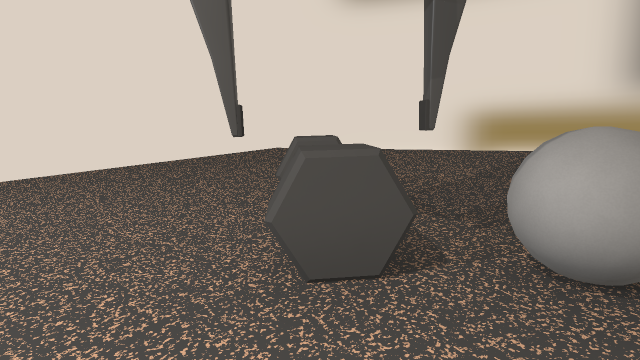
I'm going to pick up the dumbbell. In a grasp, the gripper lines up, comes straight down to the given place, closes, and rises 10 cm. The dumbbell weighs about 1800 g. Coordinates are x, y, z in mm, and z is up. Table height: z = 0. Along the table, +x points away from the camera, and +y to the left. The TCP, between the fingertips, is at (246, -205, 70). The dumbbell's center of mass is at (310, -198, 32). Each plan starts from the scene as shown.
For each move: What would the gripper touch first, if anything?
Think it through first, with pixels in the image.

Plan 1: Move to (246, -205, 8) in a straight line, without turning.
Path of the gripper's tip: (334, 133) to (337, 244)
Height above the table: 70 mm to 8 mm
Nothing is in the way.
Answer: Nothing

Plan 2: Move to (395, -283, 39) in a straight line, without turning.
Path of the gripper's tip: (334, 133) to (410, 159)
Height above the table: 70 mm to 39 mm
After 133 mm, a finger hits the dumbbell at (336, 140).
Answer: The dumbbell
